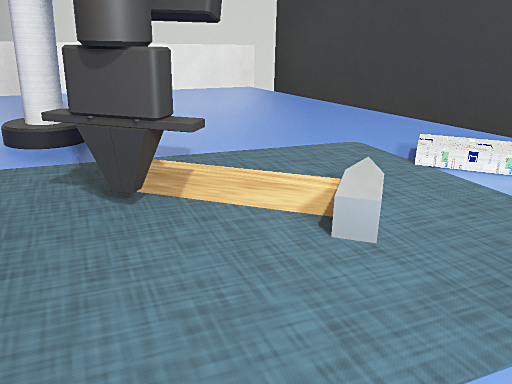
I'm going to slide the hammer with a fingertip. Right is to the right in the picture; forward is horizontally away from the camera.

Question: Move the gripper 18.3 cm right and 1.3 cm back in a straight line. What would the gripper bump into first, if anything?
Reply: The hammer
